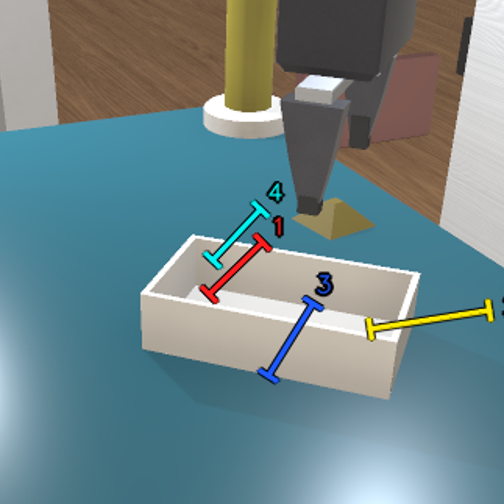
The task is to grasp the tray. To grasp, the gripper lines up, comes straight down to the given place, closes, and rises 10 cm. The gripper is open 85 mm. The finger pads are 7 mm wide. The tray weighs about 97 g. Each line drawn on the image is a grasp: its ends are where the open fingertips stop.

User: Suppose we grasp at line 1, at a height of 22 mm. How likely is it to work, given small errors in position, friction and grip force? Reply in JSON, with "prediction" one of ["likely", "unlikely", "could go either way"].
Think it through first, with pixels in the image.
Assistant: Open fingertips: (209, 294) and (262, 242)
Way in: clear.
The fingers overlap it by 18 mm from their tips.
Width at the pads: 4 mm
Once gripped, the pads press on it head-on.
Weight: about 97 g
Center of mass: (282, 318), 61 mm horizontally from the middle of where it's gripped
The pads can hold that.
Answer: {"prediction": "likely"}
